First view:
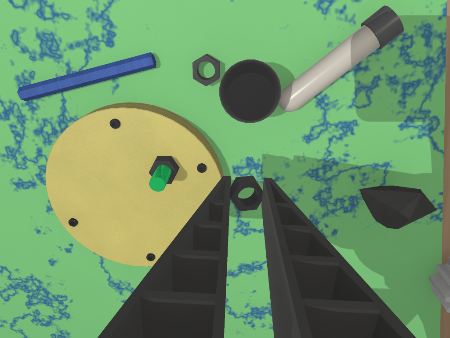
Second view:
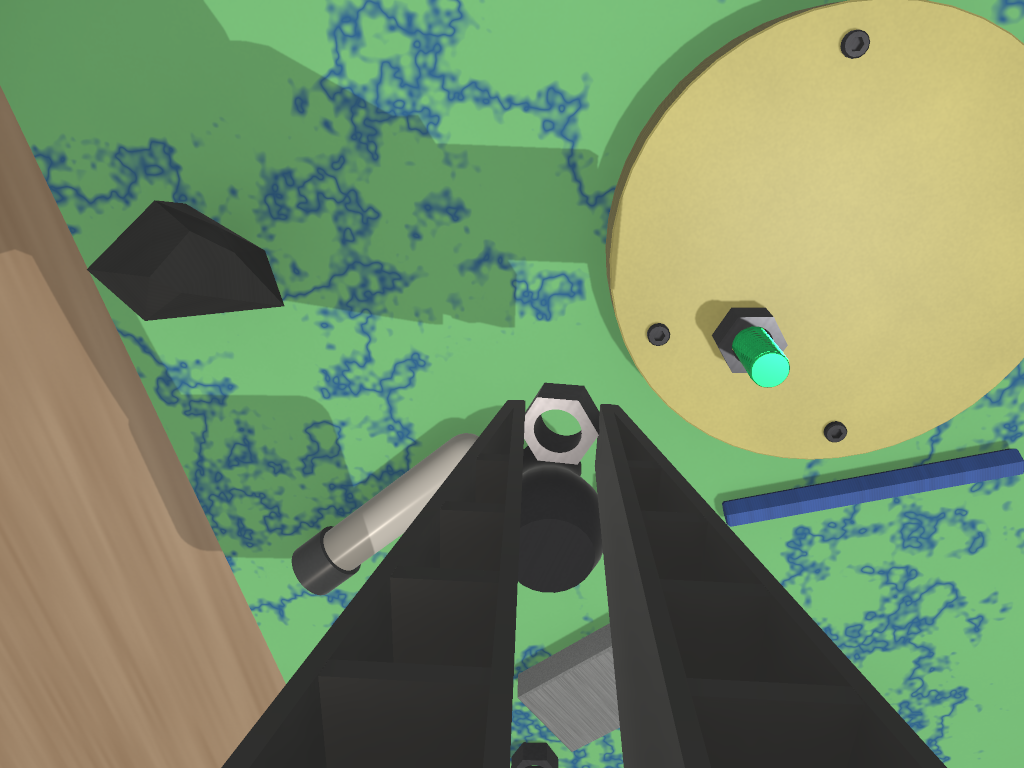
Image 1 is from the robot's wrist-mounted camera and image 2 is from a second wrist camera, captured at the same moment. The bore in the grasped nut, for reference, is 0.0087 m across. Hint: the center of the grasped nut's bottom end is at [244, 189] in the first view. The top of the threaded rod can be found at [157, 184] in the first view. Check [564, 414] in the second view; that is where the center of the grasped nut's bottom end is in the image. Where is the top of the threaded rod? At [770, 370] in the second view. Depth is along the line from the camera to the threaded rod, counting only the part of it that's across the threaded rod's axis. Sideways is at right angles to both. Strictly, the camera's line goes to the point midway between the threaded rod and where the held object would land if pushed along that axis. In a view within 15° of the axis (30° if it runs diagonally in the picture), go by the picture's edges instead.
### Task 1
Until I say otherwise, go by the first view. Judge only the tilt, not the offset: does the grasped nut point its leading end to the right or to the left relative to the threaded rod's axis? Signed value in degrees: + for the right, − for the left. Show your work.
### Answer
Leading end at [244, 189]
10 mm back along its center line: [249, 200]
If it were straight, that would be at [244, 201]
The difference has a component of 4.8 px to the right
At about 2.47 px/mm, that's 4.8 / 2.47 = 1.9 mm
Its back end leans asin(1.9 / 10) = 11° that way, so its leading end points to the left
Answer: -11
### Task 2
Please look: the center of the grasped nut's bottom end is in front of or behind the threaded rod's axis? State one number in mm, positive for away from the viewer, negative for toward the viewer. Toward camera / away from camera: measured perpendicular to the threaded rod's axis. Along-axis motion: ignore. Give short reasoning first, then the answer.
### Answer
The first view: leading end at [244, 189], threaded rod at [157, 184]
The second view: leading end at [564, 414], threaded rod at [770, 370]
Let g be the gap along the axis, d the offset away from the first view's camera, and s the offset to the right in the first view
s ≈ 38.7 mm
In the first view it looks -13.8 mm out along the axis: 0.5 g + 0.84 d - 0.21 s = -13.8
In the second view it looks -13.6 mm out along the axis: 0.47 g - 0.54 d - 0.69 s = -13.6
Solving: g = 11.9 mm, d = -13.9 mm
Answer: -13.9
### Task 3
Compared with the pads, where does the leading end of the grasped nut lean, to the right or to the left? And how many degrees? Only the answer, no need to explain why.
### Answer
left, 12 degrees
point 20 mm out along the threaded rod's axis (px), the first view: [146, 206]
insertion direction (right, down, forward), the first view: [0.04, -0.41, 0.91]
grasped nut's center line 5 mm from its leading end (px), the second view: [559, 426]
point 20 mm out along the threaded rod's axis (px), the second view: [802, 415]
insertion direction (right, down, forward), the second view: [0.04, -0.41, 0.91]
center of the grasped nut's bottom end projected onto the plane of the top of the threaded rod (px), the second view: [562, 387]
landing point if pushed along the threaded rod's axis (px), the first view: [243, 177]
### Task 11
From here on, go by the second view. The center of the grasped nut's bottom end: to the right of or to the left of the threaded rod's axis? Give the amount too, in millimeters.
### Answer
left, 39.4 mm
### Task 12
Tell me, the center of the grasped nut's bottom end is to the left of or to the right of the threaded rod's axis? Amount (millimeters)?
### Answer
left, 39.4 mm
